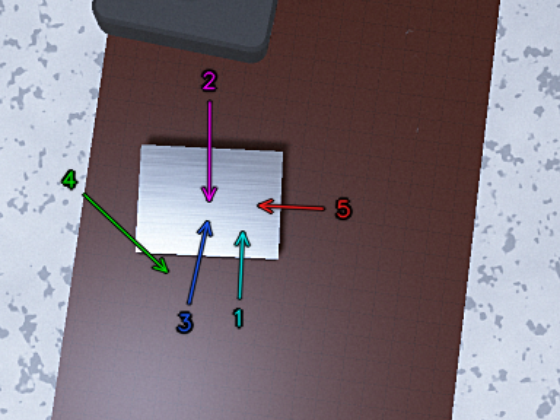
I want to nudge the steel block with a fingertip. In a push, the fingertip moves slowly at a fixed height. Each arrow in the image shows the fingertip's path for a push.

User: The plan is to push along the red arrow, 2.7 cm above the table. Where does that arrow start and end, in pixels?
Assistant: From (323, 208) to (259, 205)

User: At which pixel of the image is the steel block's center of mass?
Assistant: (209, 204)

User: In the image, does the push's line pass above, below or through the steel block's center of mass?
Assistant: Through it

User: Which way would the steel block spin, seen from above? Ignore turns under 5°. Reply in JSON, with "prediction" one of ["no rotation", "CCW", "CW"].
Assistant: {"prediction": "no rotation"}
